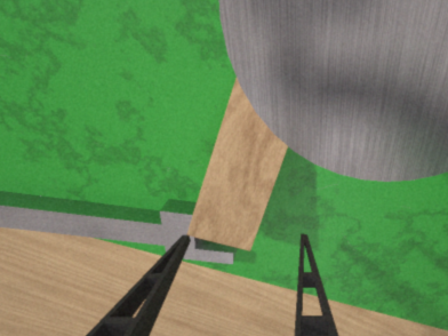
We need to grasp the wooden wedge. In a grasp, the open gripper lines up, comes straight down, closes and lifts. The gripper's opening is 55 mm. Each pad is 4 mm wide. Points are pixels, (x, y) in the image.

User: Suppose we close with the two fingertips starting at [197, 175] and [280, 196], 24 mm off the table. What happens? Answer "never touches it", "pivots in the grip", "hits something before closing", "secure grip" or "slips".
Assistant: secure grip
